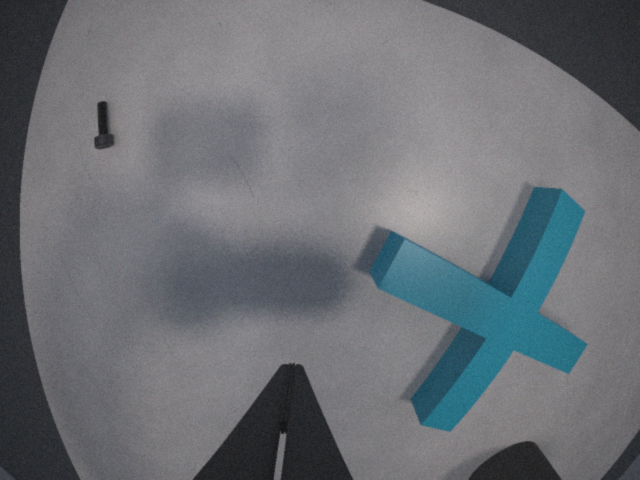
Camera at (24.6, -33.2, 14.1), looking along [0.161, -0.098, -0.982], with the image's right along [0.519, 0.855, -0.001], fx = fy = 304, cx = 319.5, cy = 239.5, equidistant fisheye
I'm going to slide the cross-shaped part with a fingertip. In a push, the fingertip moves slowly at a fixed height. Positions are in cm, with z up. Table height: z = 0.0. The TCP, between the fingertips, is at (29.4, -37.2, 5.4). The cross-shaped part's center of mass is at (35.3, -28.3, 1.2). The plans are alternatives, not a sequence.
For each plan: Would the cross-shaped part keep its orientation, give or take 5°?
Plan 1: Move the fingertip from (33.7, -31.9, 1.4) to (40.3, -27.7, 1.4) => No
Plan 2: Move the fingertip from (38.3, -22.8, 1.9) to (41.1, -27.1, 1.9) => No
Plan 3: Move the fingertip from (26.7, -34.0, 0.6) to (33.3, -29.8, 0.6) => Yes
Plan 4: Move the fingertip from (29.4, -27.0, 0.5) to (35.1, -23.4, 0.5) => No
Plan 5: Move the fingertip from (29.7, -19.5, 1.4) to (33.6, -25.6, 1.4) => Yes
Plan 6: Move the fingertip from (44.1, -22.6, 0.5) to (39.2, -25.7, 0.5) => Yes
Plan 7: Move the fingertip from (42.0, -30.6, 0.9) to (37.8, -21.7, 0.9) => No
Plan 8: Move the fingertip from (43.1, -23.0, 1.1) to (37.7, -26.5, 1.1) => Yes
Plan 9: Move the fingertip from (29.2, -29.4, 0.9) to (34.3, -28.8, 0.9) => No
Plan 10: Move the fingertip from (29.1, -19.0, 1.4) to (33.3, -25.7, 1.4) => Yes
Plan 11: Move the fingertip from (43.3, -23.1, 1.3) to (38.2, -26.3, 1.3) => Yes
